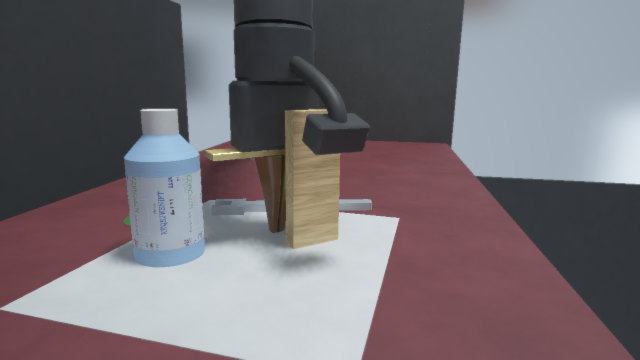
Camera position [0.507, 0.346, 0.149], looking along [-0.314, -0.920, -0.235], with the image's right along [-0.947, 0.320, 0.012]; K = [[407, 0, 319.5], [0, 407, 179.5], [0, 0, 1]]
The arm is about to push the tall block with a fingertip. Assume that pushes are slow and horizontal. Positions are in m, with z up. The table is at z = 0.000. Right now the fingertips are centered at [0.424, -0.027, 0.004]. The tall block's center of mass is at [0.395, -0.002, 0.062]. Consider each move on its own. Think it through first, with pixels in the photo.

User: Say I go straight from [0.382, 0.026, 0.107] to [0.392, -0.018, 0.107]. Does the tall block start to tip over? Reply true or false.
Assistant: Center of mass: [313, 178]
Path: [338, 133] to [311, 128]
The push is 0.107 m up, and the edge of the base is 0.008 m past the center of mass.
Tipping takes table friction over about 0.1, and most tables have more.
Answer: true

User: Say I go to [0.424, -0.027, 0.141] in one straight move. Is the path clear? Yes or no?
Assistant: Path of the gripper's tip: [276, 231] to [275, 90]
Height above the table: 0.004 m to 0.141 m
Nothing is in the way.
Answer: Yes
